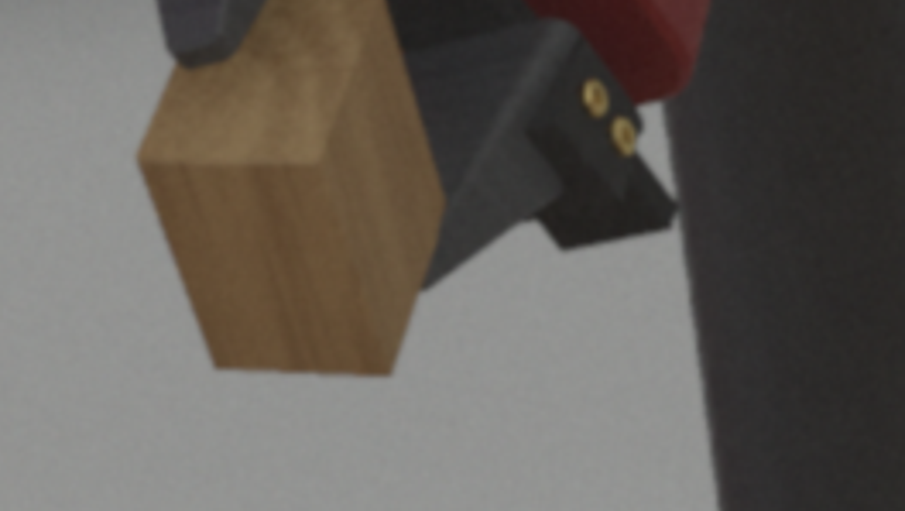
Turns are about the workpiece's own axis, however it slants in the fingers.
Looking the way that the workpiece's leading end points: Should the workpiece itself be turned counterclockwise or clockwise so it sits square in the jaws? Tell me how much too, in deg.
clockwise, 18 degrees
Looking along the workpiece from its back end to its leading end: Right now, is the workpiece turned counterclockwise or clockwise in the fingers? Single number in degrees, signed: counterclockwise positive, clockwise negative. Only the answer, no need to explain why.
18
